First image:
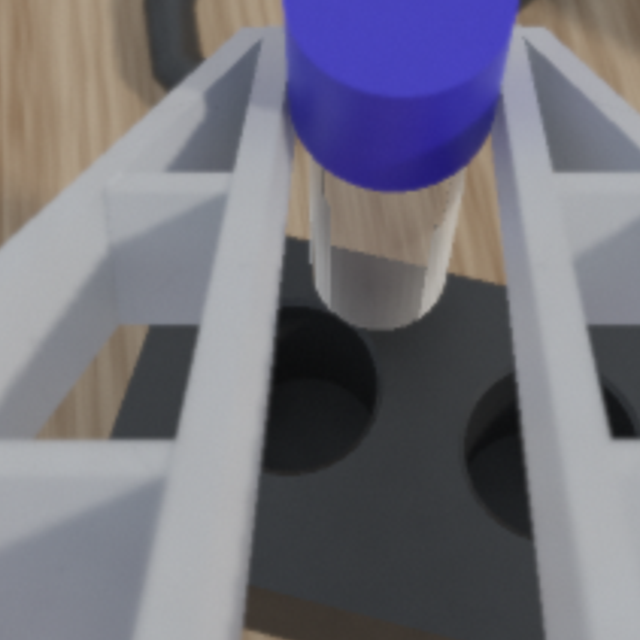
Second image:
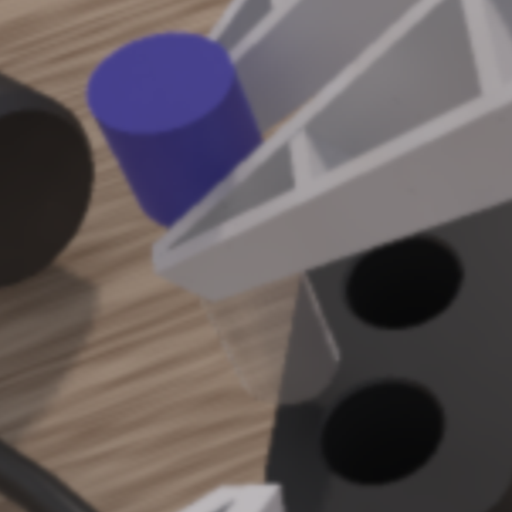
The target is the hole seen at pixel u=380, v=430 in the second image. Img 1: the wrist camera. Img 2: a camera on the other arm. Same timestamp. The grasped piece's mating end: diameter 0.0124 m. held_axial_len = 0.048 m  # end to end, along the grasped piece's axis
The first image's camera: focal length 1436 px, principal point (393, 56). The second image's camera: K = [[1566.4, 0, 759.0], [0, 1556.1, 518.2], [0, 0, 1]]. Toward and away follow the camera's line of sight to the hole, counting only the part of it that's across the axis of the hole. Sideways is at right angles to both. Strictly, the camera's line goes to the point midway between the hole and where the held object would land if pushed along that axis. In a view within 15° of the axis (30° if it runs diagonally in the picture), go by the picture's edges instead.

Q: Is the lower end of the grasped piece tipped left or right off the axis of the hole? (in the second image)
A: left
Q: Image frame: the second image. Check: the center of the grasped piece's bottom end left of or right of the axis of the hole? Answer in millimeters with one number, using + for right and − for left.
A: -6.3
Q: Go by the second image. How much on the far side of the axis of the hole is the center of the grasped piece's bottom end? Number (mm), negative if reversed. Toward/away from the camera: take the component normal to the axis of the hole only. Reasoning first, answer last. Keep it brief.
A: The second image: lower end at (291, 369), hole at (380, 430)
The first image: lower end at (379, 268), hole at (292, 383)
Let g be the gap along the axis, d the offset away from the second image's camera, and s the offset to the right in the second image
s ≈ -6.3 mm
In the second image it looks 11.8 mm out along the axis: 0.6 g + 0.8 d + 0.02 s = 11.8
In the first image it looks 9.8 mm across the axis (right is positive): 1.0 d + 0.06 s = 9.8
Solving: g = 6.3 mm, d = 10.2 mm
Answer: 10.2
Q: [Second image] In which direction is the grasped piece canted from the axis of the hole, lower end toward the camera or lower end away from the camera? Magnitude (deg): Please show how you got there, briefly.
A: Lower end at (291, 369)
30 mm back along its center line: (217, 206)
If it were straight, that would be at (205, 216)
The difference has a component of 5.1 px away from the camera
At about 6.55 px/mm, that's 5.1 / 6.55 = 0.8 mm
Its back end leans asin(0.8 / 30) = 2° that way, so its lower end points toward the camera
Answer: toward, 2°
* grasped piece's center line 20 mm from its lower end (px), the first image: (386, 178)
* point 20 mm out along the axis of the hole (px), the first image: (276, 300)
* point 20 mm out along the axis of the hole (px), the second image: (334, 339)
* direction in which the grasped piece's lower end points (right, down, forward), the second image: [0.03, 0.53, 0.85]
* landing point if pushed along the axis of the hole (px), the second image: (306, 396)
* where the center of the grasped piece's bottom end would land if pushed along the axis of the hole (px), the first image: (379, 294)
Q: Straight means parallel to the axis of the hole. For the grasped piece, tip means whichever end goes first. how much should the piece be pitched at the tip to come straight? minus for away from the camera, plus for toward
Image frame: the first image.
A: +3°
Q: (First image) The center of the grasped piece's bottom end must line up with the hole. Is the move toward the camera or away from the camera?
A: toward
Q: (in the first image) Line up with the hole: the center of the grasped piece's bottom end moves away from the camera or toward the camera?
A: toward
